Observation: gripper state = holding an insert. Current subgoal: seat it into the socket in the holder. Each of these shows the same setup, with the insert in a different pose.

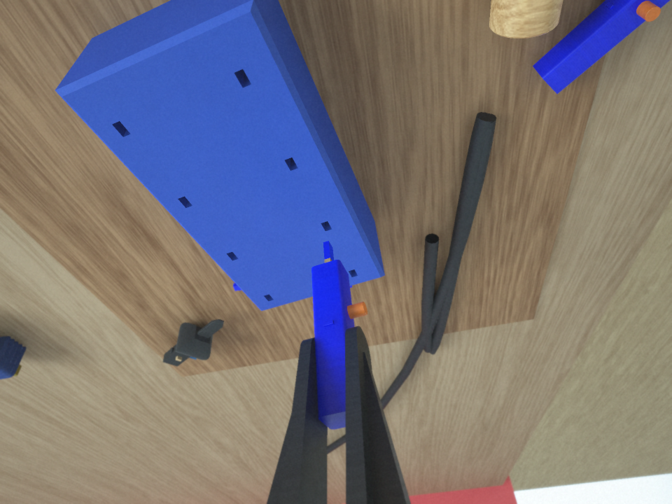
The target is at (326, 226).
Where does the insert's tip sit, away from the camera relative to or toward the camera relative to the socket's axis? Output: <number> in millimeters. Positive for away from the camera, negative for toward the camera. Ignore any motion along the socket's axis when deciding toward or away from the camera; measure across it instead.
0.0
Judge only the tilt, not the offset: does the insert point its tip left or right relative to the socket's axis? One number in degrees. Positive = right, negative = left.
0
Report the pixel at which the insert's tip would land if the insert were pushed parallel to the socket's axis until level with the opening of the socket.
(326, 226)
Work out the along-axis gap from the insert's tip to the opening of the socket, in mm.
8.4 mm

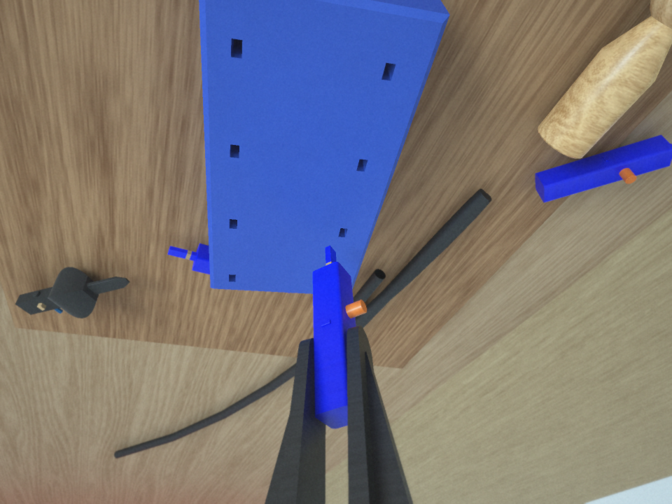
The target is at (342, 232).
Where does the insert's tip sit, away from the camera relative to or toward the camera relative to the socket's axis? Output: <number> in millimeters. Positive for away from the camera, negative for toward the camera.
1.0
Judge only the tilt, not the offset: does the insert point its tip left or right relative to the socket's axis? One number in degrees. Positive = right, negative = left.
1
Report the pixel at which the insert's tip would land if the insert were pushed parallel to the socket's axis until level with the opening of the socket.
(329, 236)
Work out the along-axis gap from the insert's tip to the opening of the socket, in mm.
5.9 mm

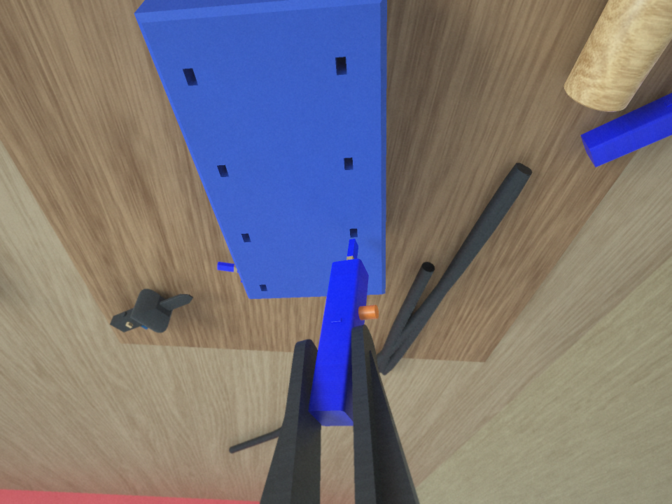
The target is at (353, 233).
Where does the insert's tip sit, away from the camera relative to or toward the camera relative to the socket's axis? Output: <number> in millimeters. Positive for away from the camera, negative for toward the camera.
0.2
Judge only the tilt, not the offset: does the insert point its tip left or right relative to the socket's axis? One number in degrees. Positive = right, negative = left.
6
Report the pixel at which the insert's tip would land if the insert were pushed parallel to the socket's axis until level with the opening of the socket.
(353, 233)
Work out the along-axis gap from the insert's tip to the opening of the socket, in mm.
4.0 mm

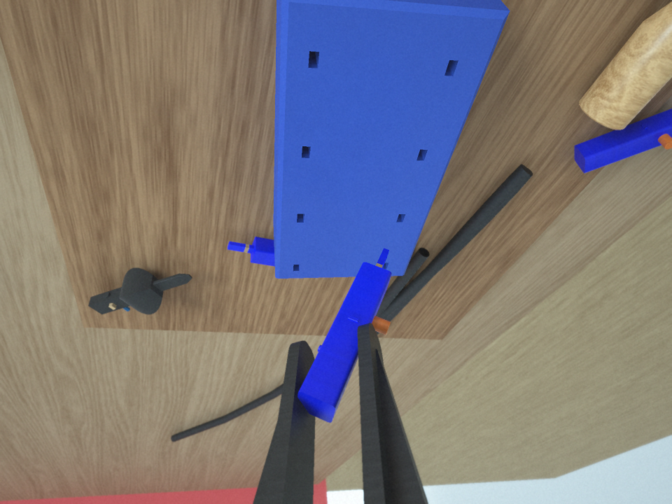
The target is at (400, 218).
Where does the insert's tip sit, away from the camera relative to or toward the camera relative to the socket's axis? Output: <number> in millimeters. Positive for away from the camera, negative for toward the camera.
-6.2
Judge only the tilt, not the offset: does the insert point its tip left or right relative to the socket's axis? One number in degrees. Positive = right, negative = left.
25
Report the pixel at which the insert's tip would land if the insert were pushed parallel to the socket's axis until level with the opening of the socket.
(375, 212)
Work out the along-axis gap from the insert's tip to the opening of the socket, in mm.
17.8 mm

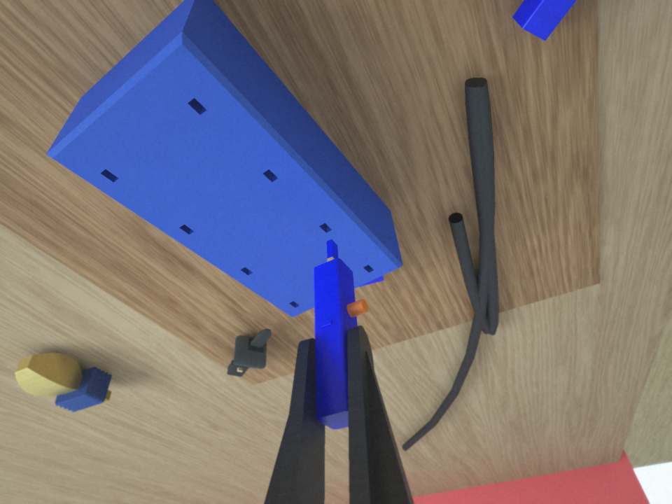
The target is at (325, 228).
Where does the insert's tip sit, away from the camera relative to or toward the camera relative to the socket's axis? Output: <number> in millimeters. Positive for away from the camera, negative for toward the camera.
-1.0
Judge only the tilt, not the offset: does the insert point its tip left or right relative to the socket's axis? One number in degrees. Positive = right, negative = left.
2
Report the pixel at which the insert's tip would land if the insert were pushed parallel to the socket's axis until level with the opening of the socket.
(330, 225)
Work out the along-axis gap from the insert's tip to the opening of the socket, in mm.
7.9 mm

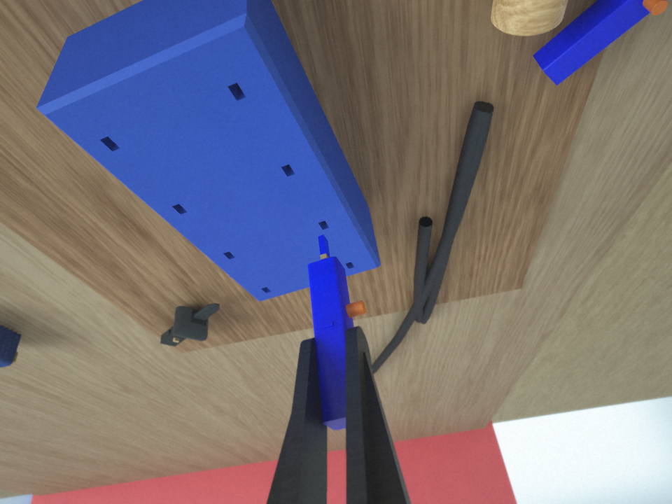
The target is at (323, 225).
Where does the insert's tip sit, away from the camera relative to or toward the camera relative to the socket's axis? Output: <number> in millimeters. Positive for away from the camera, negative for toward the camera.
-3.5
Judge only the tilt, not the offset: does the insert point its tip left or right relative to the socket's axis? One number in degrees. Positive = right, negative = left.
0
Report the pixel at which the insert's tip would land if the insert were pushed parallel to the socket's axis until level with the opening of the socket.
(320, 219)
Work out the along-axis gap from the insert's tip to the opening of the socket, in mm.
7.8 mm

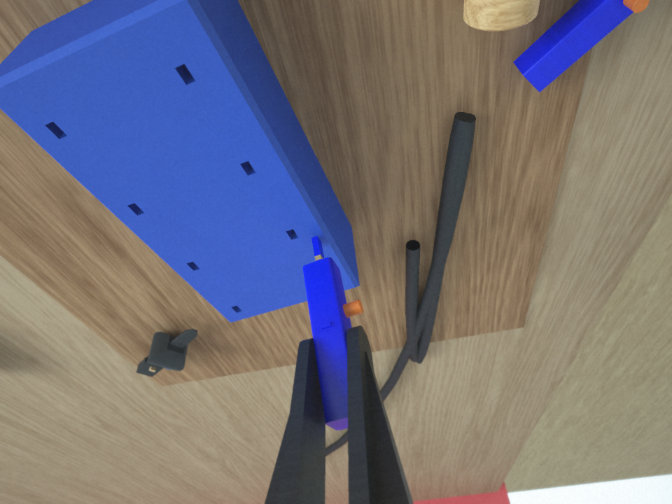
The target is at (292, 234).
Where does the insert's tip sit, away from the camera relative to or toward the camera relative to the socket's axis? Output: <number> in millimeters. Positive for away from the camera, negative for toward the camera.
2.2
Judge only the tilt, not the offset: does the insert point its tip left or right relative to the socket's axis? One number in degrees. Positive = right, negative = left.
-5
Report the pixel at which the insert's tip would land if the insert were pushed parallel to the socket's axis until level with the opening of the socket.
(316, 238)
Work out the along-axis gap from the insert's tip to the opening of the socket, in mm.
0.4 mm
